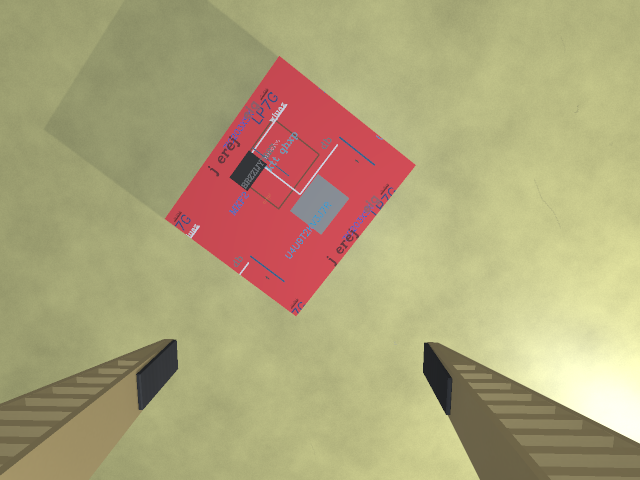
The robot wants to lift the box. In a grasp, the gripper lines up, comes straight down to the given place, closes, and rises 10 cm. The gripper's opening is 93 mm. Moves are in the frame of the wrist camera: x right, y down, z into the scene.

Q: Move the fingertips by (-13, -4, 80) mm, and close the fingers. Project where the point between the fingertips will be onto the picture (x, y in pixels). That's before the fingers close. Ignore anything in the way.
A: (285, 305)

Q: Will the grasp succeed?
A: No.

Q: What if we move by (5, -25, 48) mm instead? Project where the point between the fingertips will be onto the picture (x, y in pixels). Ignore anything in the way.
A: (314, 275)

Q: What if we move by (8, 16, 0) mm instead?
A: (320, 398)

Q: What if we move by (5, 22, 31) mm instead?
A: (314, 381)

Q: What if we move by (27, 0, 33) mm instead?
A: (361, 331)

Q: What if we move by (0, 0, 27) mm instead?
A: (303, 335)

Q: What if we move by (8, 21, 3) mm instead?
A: (319, 408)

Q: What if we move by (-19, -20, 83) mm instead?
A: (276, 277)

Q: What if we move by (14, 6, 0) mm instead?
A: (335, 371)
